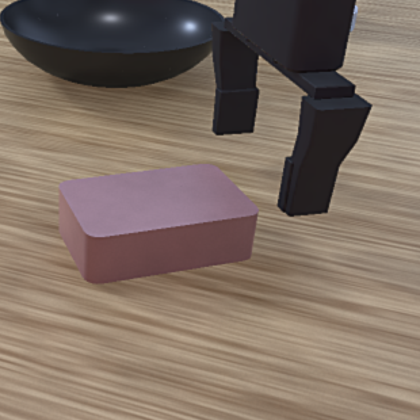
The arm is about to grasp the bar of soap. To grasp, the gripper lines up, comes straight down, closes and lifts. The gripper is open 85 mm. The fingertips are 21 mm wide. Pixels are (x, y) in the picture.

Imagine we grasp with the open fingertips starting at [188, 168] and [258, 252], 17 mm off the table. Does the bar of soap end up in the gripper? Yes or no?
Yes
